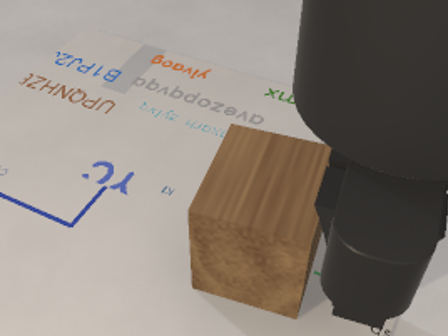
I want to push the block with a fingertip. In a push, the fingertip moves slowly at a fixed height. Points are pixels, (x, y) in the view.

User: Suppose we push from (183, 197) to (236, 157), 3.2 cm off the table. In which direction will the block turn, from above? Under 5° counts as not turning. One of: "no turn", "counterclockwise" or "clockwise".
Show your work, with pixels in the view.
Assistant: In the view, it goes mostly right.
The center of mass is at (263, 220). Projected to the push's height, it's at (264, 214).
The push's line passes above the center of mass.
Pushing right, above the center of mass, turns it clockwise.
Answer: clockwise
